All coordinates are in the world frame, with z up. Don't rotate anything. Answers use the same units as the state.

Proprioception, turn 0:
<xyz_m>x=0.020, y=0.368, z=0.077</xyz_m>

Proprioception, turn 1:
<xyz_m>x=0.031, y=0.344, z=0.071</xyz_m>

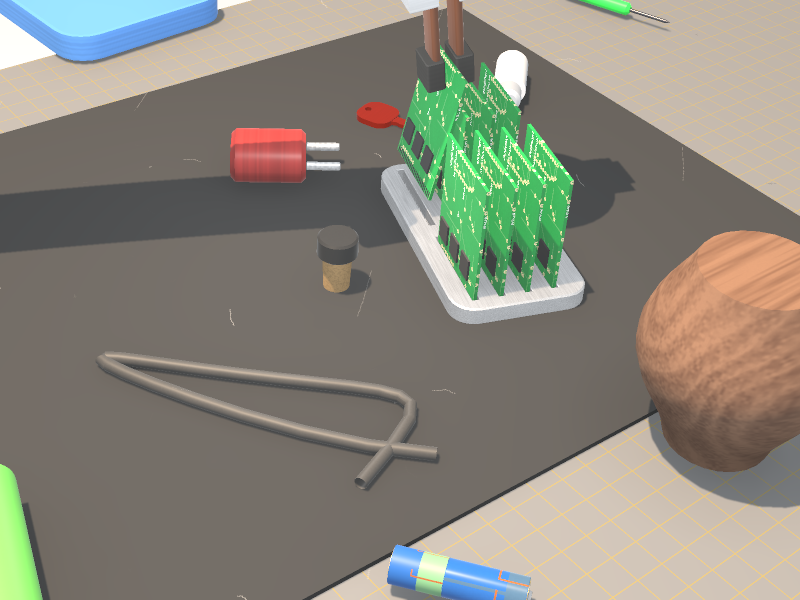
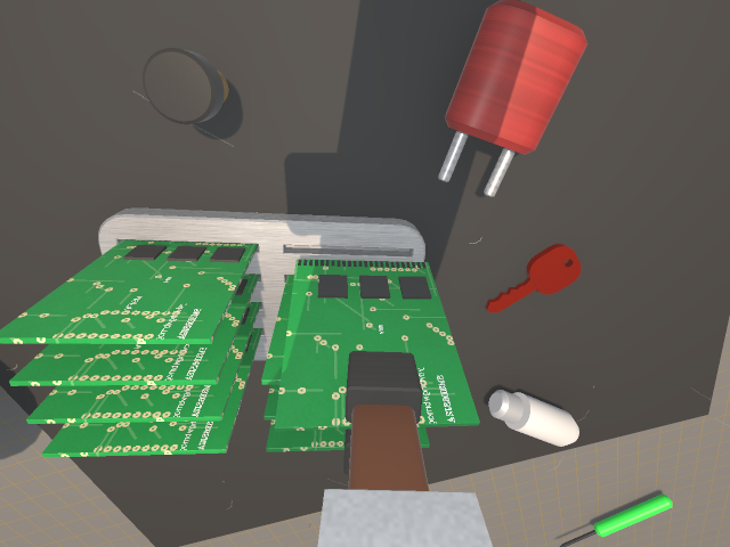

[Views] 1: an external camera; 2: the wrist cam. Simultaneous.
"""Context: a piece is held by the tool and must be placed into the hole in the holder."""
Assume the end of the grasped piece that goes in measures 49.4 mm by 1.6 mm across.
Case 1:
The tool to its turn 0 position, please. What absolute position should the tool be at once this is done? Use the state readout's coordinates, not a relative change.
x=0.020, y=0.368, z=0.077

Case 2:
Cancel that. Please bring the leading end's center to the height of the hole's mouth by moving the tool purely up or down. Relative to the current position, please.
x=0.000, y=0.000, z=-0.010

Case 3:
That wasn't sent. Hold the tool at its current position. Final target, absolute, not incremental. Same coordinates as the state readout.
x=0.031, y=0.344, z=0.071
